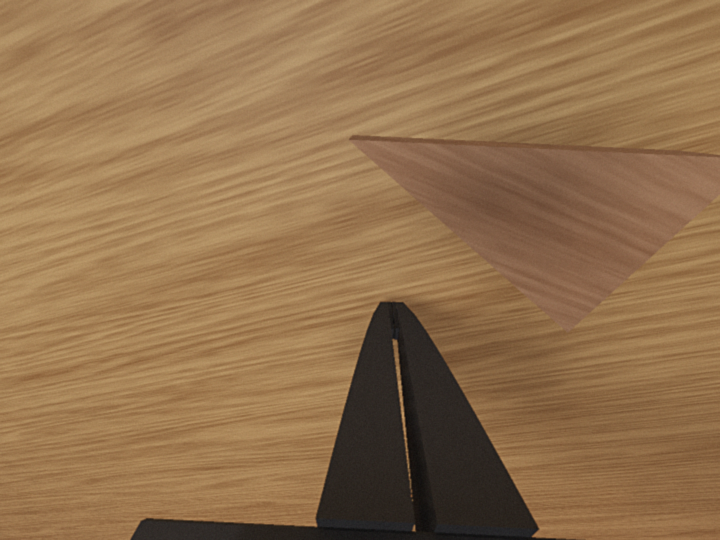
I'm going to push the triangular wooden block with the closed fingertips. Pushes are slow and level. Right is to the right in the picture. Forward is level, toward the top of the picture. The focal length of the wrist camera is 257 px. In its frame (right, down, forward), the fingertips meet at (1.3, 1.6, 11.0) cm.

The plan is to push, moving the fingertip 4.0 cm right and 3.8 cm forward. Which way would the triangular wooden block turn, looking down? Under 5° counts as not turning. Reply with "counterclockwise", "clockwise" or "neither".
neither

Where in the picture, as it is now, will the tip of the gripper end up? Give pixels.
(513, 222)

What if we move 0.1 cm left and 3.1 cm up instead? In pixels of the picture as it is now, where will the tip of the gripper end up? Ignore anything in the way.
(395, 367)
